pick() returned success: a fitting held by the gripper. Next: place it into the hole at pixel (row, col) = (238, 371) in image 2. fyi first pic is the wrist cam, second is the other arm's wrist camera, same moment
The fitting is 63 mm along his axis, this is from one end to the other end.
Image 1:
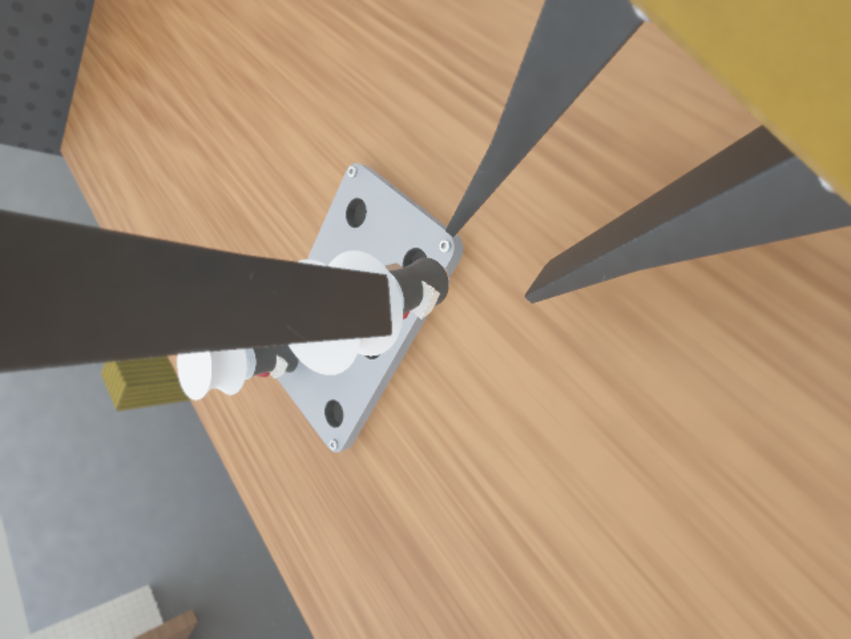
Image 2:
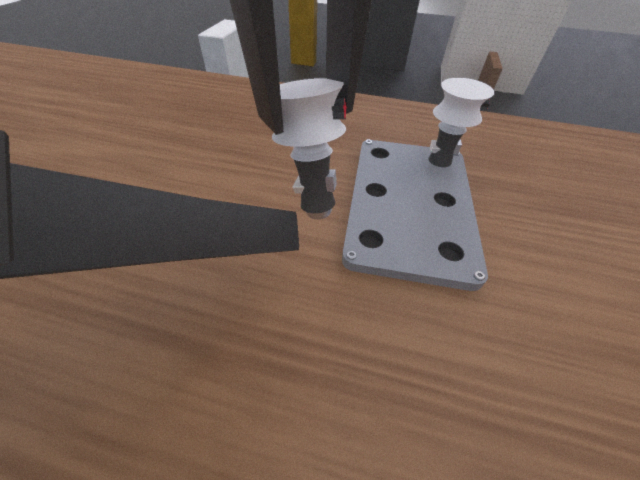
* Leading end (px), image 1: [436, 279]
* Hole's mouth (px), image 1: [414, 264]
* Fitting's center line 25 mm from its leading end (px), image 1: [397, 292]
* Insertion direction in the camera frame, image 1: [0.61, -0.02, 0.79]
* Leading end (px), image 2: [319, 213]
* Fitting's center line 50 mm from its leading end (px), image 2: [307, 120]
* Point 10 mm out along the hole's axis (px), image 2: [373, 227]
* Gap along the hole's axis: 26 mm
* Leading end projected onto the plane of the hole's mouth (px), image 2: [318, 244]
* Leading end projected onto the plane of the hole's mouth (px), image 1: [472, 282]

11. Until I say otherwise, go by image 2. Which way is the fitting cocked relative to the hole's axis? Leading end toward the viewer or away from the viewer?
Toward

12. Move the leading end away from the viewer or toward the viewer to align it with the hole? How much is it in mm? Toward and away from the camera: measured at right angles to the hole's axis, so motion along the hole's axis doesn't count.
Away, 10 mm

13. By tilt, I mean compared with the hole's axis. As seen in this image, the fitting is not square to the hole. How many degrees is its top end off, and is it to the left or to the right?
9 degrees, to the left

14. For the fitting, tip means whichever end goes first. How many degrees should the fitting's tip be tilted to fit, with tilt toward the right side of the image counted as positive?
-9°

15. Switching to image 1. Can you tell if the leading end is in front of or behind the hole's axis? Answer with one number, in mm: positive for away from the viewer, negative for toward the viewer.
-33
